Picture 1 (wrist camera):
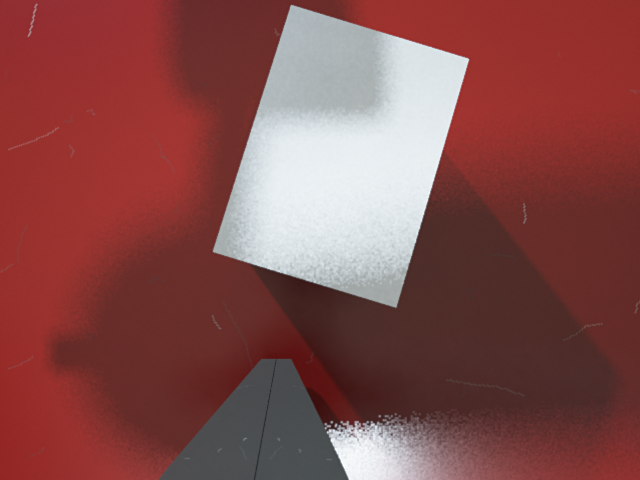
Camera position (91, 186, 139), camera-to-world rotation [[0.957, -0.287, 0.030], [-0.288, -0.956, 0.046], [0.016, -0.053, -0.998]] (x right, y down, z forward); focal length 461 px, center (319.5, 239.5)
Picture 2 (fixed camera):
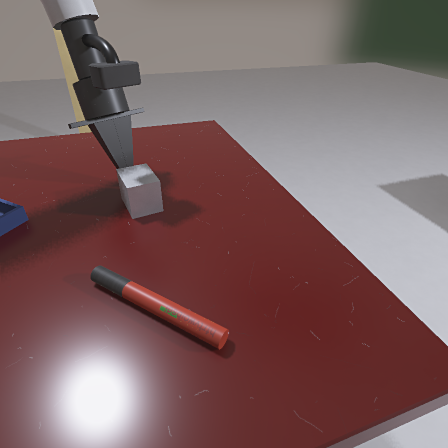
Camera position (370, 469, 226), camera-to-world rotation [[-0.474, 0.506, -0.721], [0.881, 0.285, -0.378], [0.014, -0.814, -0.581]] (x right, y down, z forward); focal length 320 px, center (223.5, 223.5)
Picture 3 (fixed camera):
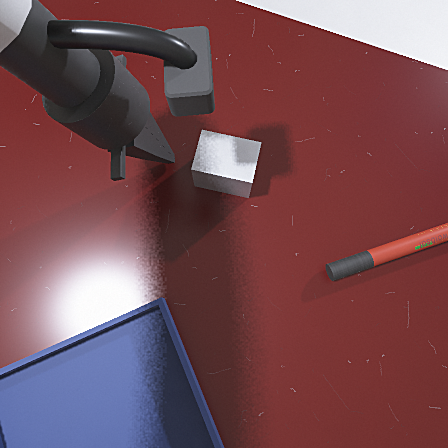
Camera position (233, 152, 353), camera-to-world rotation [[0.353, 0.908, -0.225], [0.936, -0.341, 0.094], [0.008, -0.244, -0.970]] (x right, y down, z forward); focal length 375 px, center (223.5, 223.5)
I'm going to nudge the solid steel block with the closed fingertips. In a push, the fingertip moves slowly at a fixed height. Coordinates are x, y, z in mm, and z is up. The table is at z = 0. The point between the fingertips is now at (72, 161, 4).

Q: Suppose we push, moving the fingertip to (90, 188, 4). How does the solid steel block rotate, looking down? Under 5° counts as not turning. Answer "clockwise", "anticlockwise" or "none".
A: none

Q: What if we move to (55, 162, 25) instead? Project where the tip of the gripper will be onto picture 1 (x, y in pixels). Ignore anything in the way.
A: (200, 404)

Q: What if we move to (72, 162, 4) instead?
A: (275, 362)
